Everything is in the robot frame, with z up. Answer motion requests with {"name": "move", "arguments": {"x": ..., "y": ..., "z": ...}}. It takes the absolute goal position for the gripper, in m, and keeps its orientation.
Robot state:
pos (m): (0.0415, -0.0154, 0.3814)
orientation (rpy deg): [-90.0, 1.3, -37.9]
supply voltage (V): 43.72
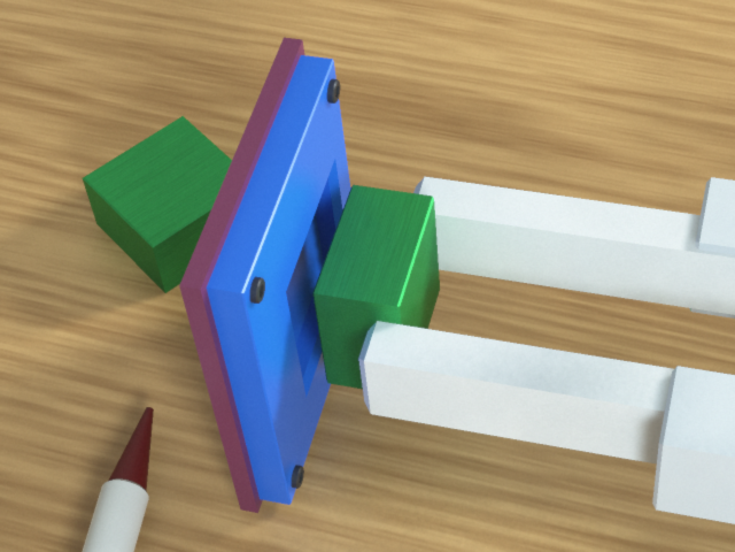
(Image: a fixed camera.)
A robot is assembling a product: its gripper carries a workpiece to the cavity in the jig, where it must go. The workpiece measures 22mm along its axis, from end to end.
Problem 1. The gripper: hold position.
{"name": "move", "arguments": {"x": 0.0415, "y": -0.0154, "z": 0.3814}}
